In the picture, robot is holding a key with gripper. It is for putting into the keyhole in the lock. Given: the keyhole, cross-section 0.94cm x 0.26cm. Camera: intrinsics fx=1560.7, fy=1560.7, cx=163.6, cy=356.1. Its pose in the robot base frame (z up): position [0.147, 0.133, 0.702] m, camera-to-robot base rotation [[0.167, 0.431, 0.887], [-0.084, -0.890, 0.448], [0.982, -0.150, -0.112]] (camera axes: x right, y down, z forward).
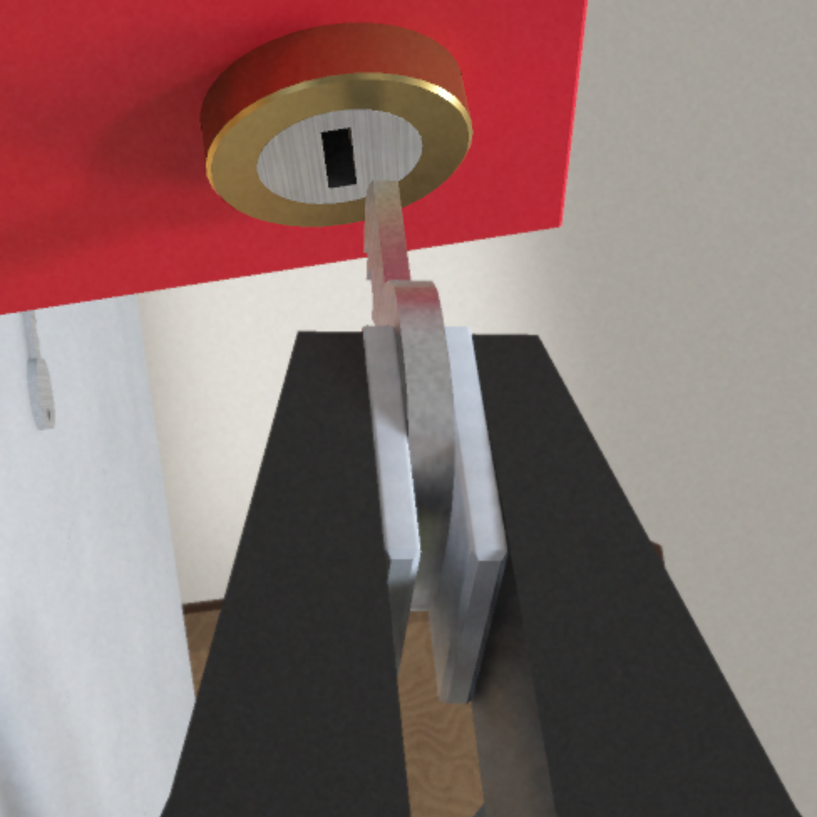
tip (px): [377, 199]
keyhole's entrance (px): [339, 158]
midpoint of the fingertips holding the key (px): [403, 403]
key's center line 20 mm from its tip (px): [396, 356]
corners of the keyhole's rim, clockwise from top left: [320, 131], [350, 126], [356, 183], [328, 188]
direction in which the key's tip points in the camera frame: [0.02, -0.70, 0.71]
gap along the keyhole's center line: 0.0042 m
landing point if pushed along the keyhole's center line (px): [371, 160]
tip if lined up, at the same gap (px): [345, 197]
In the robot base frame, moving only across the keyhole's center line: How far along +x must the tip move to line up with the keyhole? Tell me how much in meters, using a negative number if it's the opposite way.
-0.0011
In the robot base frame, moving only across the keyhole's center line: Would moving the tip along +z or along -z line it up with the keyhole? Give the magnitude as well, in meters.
0.0028 m -z
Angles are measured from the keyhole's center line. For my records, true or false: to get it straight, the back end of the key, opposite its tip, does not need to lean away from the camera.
False
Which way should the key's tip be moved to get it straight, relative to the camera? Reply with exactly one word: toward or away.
toward
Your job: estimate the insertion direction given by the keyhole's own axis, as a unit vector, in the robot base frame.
[0.00, 1.00, 0.00]
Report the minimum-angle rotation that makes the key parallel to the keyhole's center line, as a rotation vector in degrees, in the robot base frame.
[-3, 0, 19]
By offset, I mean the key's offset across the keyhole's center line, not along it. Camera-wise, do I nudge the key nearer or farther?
nearer
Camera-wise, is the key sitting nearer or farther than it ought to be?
farther
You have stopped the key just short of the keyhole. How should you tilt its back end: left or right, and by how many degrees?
Right, 2°
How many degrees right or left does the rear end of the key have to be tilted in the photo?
2° right.
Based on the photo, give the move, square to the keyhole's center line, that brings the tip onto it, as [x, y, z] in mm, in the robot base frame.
[-1.1, 0.0, -2.8]
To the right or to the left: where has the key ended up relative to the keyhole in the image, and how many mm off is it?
To the right, 2.8 mm
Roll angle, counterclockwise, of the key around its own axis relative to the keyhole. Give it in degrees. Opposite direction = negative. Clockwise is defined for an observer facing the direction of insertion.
-10
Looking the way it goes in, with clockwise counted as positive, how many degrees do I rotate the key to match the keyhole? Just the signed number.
-10
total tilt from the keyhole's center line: 20°
